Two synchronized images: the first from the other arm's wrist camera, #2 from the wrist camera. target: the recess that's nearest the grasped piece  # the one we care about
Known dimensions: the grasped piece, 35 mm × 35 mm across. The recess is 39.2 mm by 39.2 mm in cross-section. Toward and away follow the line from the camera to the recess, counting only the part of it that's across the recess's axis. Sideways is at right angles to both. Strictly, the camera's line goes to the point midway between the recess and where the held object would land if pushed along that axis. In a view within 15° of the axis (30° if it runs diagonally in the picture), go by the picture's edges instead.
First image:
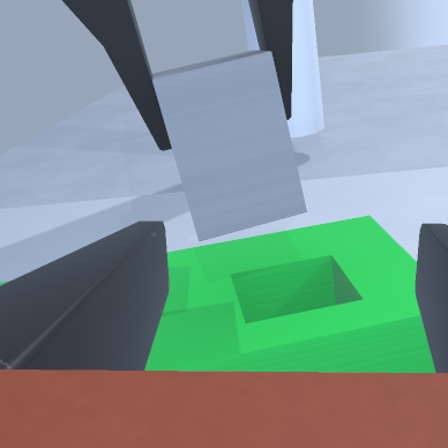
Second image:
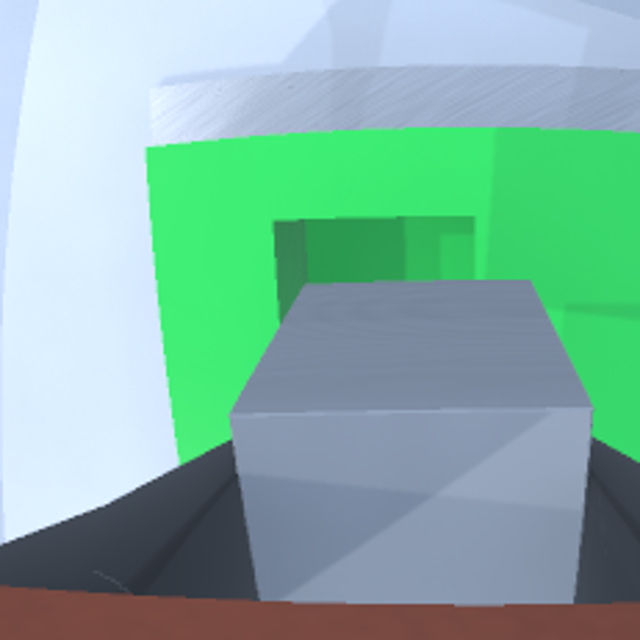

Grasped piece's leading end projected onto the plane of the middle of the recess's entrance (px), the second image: (435, 342)

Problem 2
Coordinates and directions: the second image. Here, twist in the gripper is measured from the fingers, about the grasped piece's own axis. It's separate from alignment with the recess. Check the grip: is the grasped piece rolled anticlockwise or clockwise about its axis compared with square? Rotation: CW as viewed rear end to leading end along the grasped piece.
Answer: Anticlockwise
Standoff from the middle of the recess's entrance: 27.7 mm
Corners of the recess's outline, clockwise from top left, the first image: (230, 274), (331, 254), (363, 299), (245, 323)
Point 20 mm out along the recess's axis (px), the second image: (355, 341)
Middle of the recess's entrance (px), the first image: (292, 286)
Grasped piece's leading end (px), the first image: (246, 213)
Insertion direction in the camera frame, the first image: [0.10, 0.91, 0.40]
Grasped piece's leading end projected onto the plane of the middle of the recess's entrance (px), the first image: (256, 286)
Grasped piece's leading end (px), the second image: (419, 385)

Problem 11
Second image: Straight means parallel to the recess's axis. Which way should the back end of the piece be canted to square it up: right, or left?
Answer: It should be canted left.
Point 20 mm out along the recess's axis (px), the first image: (286, 233)
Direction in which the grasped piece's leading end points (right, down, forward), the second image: [0.00, -0.47, 0.88]
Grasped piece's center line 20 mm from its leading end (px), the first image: (231, 155)
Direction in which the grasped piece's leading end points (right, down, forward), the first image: [0.21, 0.92, 0.34]
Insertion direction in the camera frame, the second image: [0.10, -0.40, 0.91]

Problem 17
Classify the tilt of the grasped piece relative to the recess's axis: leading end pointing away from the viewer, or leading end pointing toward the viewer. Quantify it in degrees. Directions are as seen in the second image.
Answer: 1 deg toward
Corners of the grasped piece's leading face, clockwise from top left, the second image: (304, 284), (530, 279), (523, 477), (321, 480)
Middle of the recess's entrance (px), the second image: (374, 316)

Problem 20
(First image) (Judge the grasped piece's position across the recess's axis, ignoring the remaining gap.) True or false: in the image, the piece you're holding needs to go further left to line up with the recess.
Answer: False
